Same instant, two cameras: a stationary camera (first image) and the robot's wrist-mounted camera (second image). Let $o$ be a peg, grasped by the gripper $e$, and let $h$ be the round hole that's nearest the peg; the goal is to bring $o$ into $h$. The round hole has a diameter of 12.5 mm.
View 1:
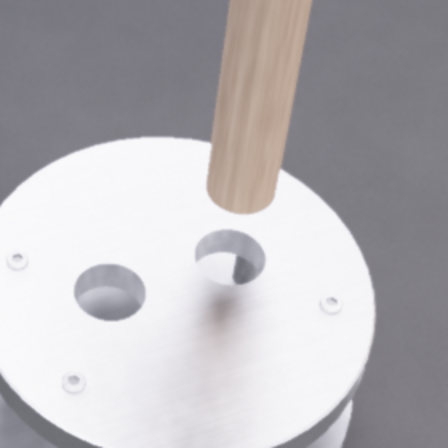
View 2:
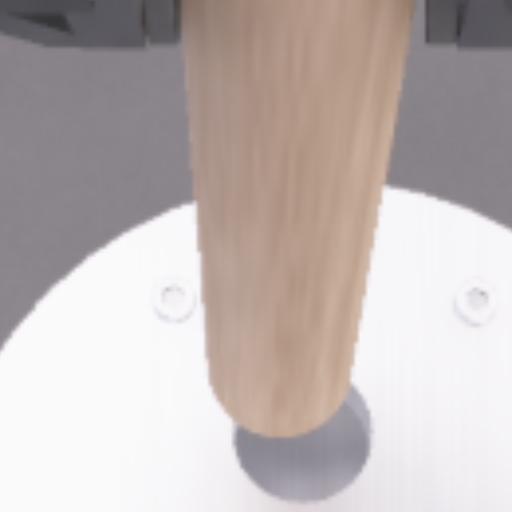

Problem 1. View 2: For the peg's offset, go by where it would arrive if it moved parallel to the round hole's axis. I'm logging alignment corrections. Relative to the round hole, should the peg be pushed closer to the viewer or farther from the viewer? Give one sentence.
It should be pushed closer to the viewer.
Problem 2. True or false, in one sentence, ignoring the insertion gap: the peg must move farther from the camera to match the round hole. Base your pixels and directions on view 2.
False, it must not move farther from the camera.
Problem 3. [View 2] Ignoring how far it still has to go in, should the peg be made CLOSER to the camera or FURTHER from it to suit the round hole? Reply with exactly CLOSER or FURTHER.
CLOSER
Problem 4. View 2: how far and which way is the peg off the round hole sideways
2.2 mm left
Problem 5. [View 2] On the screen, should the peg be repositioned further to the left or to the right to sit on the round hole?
It should be repositioned further to the right.
